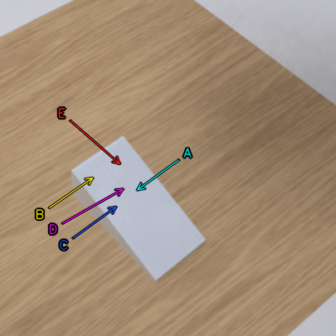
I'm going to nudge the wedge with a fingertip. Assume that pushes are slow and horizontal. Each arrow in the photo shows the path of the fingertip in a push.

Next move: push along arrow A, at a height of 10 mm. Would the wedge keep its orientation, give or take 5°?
Yes
